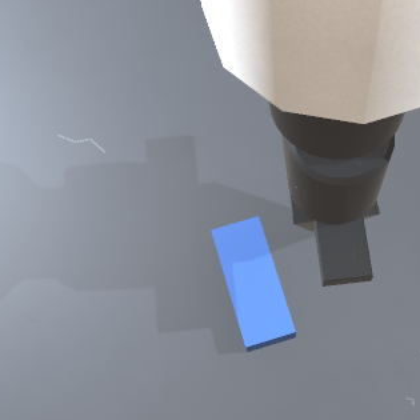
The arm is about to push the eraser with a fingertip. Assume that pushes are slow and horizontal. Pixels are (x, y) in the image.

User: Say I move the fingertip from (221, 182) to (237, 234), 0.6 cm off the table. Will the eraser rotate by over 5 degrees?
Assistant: No
